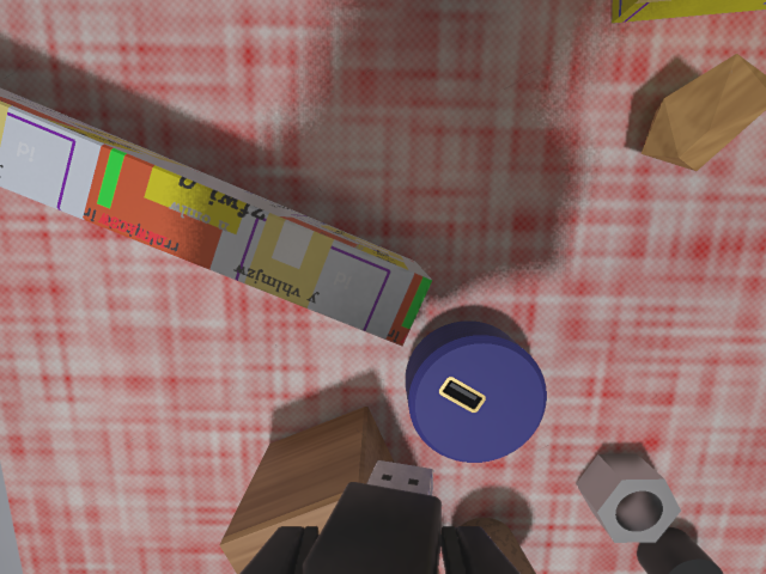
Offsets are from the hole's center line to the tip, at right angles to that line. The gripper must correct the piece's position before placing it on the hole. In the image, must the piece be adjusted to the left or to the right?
To the right

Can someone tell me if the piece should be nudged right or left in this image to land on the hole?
It should be nudged right.

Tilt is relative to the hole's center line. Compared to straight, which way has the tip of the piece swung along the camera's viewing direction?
Away from the camera

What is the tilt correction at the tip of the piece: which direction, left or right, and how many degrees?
Left, 11.6°

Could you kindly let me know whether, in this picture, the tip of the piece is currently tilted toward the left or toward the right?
The tip is tilted toward the right.

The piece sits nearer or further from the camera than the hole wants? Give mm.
Nearer, 7 mm.

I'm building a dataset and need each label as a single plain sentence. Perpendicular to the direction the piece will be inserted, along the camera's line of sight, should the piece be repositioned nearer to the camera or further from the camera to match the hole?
It should be repositioned further from the camera.

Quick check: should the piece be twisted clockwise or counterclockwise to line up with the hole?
clockwise

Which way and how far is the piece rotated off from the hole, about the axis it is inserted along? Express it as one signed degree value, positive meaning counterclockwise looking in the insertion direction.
+30.9°

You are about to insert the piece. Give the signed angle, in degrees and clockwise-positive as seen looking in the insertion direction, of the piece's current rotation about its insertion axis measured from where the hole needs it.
-30.9°
